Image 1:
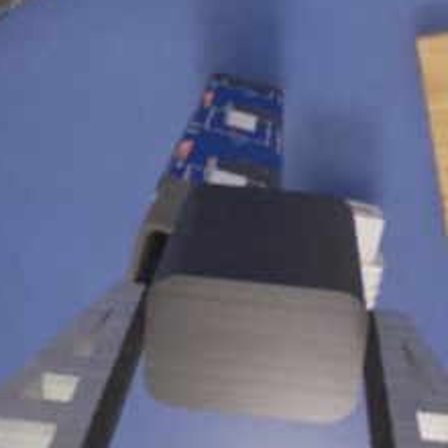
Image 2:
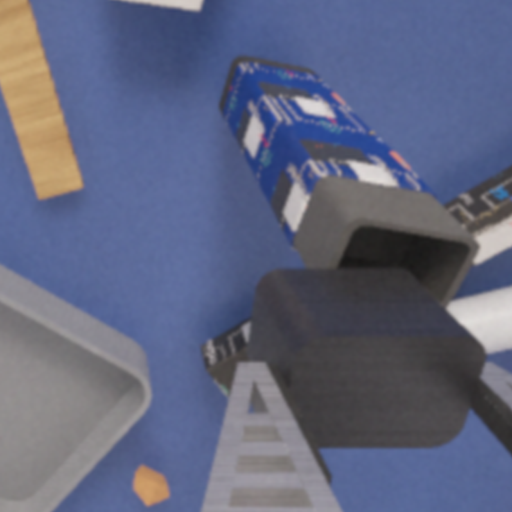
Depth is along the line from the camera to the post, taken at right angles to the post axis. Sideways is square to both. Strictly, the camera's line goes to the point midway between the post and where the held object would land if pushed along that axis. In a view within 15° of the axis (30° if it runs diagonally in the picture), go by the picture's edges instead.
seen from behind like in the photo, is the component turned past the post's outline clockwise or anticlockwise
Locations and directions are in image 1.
anticlockwise
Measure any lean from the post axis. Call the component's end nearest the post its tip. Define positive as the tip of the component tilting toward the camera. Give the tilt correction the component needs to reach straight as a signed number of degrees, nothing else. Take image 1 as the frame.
-5.3
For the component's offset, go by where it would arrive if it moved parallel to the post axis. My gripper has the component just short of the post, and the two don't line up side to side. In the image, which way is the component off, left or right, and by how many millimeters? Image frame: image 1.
Right, 11.5 mm
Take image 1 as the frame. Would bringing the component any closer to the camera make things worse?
Yes
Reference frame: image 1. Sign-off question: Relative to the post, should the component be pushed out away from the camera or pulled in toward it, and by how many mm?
Out away from the camera, 11.1 mm
